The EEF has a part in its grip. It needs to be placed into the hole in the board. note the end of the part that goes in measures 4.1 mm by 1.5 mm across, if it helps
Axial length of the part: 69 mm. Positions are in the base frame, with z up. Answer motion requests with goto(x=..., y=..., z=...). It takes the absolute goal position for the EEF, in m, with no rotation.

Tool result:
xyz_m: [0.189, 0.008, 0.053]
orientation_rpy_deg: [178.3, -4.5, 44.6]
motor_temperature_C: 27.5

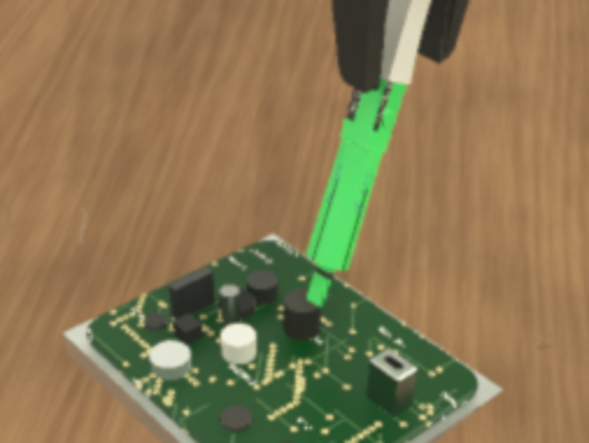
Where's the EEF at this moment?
[0.189, 0.008, 0.053]
